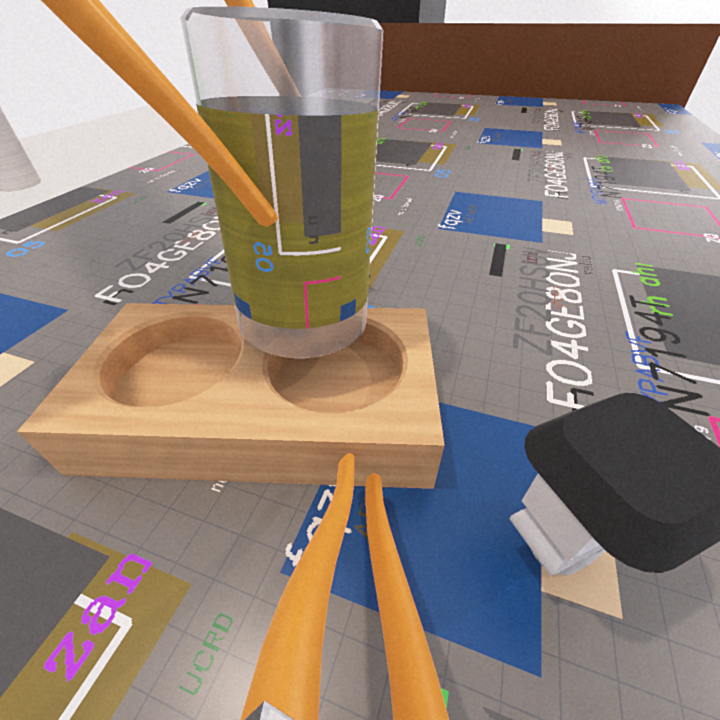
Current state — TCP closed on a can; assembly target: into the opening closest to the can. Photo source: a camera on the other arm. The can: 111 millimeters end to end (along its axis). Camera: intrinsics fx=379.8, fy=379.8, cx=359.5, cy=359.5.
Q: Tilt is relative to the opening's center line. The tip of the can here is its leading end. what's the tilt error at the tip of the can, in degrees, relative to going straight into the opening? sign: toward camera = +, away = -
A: +4°

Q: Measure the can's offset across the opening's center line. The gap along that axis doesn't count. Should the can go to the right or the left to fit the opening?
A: It should go to the right.

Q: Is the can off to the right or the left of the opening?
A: It's off to the left.

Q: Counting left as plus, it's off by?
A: 13.1 mm

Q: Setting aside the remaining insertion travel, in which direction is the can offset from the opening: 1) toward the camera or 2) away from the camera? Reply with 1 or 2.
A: 2

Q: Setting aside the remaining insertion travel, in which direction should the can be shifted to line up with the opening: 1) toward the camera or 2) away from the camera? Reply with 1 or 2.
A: 1

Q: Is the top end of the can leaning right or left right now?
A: Right

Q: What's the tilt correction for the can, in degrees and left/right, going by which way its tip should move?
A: 3° right
